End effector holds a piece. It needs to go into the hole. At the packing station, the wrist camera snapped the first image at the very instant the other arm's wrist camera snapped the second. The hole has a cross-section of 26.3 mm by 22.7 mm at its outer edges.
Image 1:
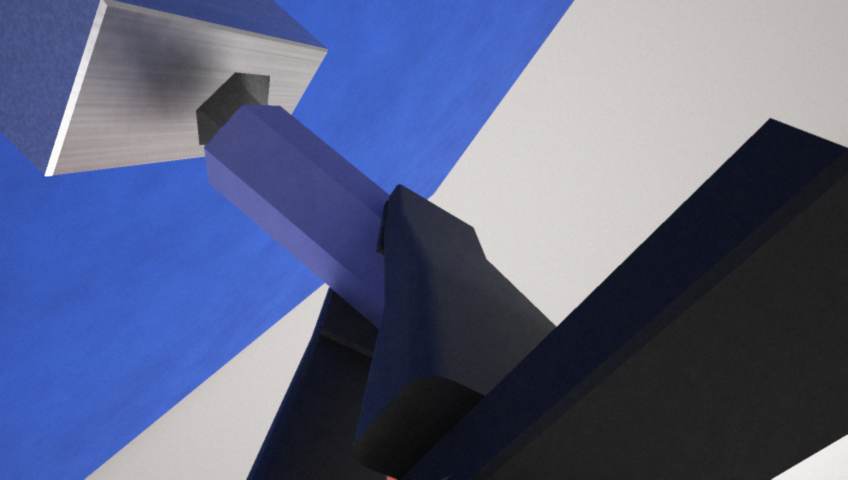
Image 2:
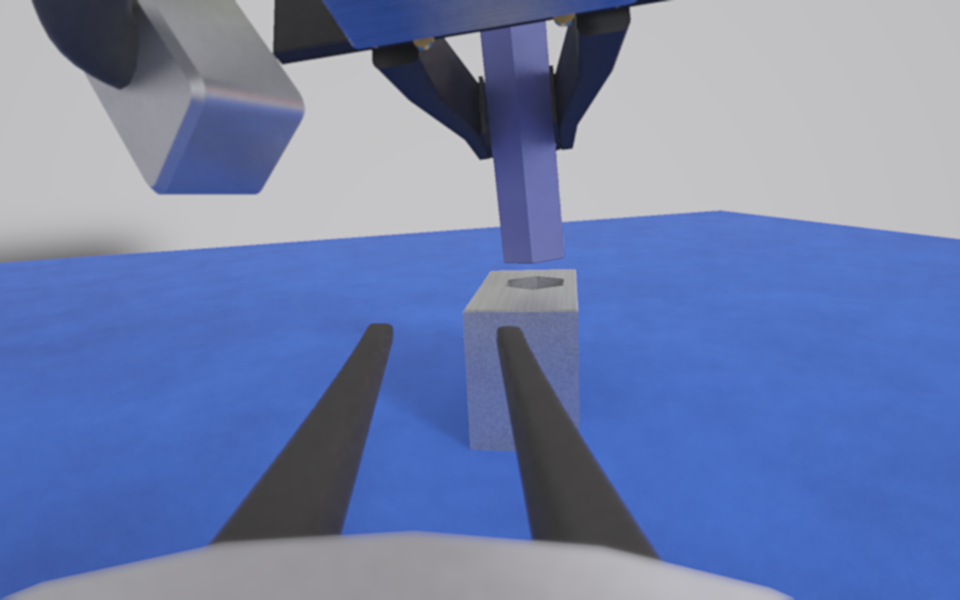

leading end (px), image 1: x=242, y=142
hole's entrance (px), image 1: x=235, y=110
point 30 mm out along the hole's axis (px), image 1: x=316, y=185
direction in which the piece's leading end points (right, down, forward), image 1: [-0.77, -0.63, 0.10]
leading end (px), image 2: x=534, y=258
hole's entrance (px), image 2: x=534, y=282
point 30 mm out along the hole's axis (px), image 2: x=532, y=207
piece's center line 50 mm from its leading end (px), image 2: x=522, y=122
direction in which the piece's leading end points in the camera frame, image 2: [0.12, 0.97, 0.22]
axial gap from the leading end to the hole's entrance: 11 mm
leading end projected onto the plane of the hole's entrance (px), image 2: x=535, y=286
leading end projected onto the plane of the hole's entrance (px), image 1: x=211, y=112
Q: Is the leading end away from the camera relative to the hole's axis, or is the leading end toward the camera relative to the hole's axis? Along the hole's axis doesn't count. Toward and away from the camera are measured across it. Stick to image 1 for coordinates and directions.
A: toward
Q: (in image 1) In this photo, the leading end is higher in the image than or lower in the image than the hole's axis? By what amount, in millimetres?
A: lower, 5 mm
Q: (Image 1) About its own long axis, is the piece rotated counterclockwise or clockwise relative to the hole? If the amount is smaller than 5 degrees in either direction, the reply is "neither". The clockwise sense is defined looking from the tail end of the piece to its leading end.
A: neither
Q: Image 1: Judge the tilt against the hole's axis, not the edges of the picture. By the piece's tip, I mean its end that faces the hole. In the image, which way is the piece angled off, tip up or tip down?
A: Tip down
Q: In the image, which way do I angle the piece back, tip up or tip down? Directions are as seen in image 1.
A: Tip up
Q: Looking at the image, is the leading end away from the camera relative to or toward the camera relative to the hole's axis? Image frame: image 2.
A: toward
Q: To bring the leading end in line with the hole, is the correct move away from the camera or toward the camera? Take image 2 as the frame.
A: away
